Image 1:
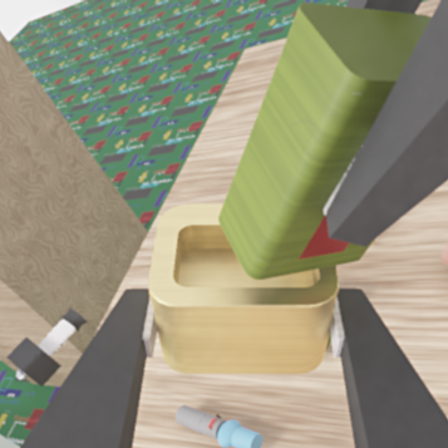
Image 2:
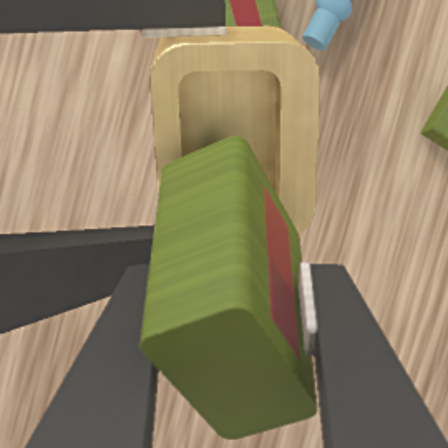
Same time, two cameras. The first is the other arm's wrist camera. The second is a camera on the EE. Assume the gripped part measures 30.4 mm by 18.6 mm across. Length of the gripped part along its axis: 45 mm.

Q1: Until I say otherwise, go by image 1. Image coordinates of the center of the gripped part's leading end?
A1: [291, 237]
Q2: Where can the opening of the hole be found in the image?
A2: [246, 254]
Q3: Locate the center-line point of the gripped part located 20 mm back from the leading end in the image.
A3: [331, 167]
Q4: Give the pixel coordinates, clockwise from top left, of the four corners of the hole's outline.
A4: [178, 224], [312, 224], [320, 287], [171, 287]
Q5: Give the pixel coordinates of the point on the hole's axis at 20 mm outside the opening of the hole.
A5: [246, 181]
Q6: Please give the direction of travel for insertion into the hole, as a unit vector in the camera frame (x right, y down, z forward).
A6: [0.00, 0.65, 0.76]
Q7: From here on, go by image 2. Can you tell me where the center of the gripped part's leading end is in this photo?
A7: [233, 207]
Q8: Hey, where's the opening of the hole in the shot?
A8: [231, 152]
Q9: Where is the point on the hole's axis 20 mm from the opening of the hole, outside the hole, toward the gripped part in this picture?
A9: [238, 182]
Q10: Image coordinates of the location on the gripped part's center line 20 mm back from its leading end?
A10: [233, 273]
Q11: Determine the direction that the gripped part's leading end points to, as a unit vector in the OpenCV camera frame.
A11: [-0.03, -0.71, 0.70]
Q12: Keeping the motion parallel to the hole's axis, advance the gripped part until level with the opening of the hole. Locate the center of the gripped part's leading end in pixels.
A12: [231, 198]
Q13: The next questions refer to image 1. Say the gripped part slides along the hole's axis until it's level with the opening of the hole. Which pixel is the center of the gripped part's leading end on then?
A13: [290, 254]
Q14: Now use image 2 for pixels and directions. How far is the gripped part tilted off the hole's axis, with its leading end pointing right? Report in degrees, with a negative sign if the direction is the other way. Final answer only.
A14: +7
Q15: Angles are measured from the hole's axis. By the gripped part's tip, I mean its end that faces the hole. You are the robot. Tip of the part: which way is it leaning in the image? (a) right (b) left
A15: a
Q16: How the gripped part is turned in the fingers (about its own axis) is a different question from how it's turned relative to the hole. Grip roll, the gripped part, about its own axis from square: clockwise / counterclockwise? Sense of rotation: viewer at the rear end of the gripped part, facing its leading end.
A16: counterclockwise
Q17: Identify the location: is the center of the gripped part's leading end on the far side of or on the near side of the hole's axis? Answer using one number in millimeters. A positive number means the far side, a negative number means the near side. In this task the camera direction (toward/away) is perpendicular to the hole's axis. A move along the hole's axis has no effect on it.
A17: +9.9
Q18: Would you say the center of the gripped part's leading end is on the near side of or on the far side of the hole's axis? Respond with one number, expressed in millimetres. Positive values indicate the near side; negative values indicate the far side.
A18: -9.9
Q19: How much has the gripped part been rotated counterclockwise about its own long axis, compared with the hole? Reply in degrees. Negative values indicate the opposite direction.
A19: +26
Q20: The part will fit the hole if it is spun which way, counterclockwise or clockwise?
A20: clockwise
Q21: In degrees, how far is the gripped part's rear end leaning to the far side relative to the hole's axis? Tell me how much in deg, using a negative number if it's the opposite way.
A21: +16
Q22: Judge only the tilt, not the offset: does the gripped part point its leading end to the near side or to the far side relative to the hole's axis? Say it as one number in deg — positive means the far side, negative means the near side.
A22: -16
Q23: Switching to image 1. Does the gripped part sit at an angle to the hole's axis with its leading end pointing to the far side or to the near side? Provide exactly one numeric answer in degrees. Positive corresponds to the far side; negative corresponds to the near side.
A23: +3
